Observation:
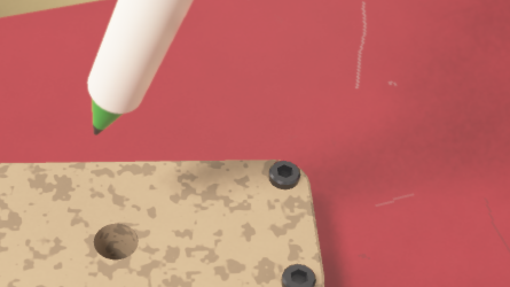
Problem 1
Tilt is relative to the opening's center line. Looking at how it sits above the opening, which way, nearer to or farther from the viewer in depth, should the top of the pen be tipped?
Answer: Away from the viewer
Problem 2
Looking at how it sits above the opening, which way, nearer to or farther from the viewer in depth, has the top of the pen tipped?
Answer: Toward the viewer
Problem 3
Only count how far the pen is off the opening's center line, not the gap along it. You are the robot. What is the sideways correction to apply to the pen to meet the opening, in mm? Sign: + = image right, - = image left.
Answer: +1.8 mm
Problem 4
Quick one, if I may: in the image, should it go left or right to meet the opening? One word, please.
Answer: right
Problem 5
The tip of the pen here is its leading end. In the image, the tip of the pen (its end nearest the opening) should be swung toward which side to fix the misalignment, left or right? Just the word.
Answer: right
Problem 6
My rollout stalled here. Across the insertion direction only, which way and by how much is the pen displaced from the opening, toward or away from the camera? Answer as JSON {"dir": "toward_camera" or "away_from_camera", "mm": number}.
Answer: {"dir": "toward_camera", "mm": 1.0}
